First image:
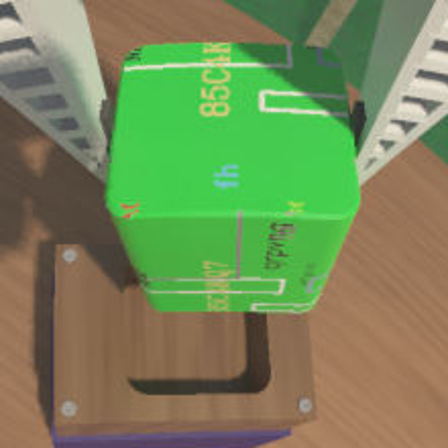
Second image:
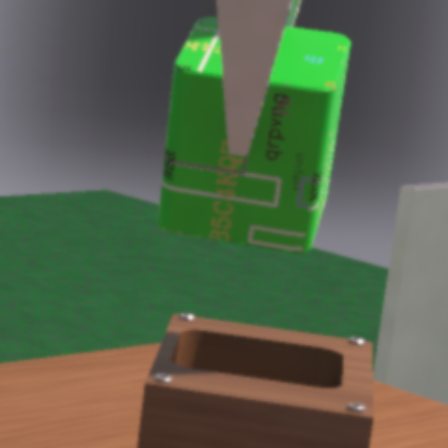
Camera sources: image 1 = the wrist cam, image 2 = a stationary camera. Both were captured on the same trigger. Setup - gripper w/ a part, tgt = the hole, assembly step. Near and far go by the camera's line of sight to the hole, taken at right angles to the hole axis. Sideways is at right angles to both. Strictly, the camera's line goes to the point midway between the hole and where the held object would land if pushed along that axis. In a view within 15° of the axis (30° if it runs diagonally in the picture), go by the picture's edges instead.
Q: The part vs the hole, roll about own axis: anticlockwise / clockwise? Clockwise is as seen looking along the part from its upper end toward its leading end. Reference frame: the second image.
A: clockwise
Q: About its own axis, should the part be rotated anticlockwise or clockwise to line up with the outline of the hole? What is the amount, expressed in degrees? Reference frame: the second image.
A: anticlockwise, 3.9°
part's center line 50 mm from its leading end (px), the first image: [232, 140]
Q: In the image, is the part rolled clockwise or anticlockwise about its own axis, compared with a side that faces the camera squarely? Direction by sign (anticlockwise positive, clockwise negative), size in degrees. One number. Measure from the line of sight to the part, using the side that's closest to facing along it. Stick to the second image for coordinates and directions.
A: -5.9
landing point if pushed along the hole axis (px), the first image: [196, 295]
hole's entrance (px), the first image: [198, 323]
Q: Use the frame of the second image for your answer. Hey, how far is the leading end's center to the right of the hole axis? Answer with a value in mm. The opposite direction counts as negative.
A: -11.8
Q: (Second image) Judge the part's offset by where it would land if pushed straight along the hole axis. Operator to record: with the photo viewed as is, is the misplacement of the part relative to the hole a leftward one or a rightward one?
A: Leftward
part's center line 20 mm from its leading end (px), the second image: [249, 158]
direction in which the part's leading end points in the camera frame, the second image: [-0.01, 0.88, 0.47]
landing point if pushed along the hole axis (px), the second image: [224, 352]
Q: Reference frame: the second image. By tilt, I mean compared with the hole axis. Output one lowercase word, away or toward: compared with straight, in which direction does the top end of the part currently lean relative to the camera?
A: toward
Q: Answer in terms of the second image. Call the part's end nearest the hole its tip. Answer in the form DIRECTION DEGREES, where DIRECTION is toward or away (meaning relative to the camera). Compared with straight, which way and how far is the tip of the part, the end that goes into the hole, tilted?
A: away 16.2
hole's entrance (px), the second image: [258, 357]
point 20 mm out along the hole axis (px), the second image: [265, 302]
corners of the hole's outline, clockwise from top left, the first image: [124, 255], [261, 262], [272, 394], [126, 395]
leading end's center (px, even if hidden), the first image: [232, 236]
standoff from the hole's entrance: 50.9 mm
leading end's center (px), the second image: [242, 211]
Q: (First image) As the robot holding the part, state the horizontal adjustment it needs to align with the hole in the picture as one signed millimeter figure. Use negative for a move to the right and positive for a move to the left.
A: -6.6 mm
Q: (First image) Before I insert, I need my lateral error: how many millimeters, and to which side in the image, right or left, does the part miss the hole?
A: 6.6 mm, left
